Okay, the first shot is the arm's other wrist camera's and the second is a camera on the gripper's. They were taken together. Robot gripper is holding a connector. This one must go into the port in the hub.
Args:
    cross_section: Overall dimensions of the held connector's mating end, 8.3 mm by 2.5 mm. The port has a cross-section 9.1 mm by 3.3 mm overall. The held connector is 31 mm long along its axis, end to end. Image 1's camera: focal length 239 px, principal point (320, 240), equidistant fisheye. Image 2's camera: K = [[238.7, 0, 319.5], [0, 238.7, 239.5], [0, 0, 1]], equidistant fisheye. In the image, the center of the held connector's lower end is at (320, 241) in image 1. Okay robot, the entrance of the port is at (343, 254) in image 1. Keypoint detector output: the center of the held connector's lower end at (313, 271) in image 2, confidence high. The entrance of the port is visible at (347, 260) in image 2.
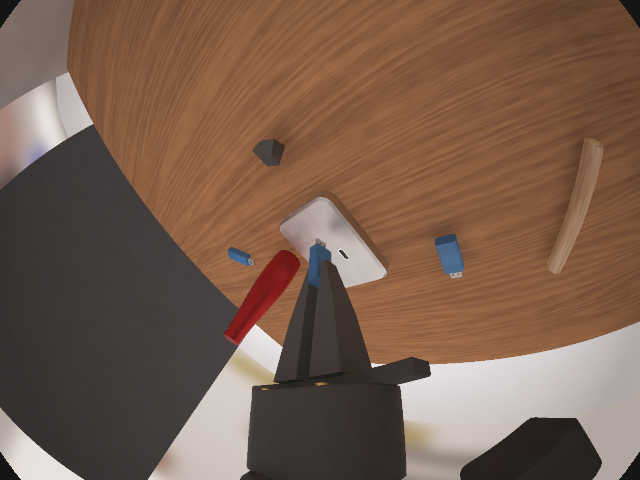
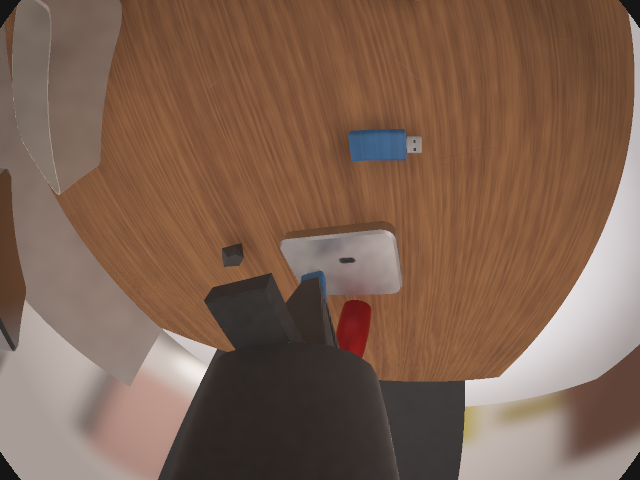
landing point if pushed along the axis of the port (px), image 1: (326, 233)
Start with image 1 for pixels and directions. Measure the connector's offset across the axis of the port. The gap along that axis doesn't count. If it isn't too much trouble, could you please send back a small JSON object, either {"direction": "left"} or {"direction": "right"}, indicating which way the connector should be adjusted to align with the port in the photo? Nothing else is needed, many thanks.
{"direction": "right"}
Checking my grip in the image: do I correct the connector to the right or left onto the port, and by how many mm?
Right, 16.9 mm
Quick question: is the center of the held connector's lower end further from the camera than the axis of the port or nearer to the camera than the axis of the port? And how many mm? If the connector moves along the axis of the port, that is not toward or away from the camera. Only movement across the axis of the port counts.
8.7 mm nearer
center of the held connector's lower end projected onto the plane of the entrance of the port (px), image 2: (317, 261)
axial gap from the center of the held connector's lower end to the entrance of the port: 8.6 mm
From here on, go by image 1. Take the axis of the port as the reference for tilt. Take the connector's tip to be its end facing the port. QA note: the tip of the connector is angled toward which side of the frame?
Left
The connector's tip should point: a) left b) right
b
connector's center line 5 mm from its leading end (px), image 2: (313, 276)
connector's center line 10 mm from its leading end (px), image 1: (320, 254)
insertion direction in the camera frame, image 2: [0.25, -0.65, 0.72]
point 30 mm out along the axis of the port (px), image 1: (325, 287)
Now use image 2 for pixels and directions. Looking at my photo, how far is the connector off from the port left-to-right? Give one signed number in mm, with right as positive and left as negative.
-16.8 mm
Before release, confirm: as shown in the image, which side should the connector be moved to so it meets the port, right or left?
Right
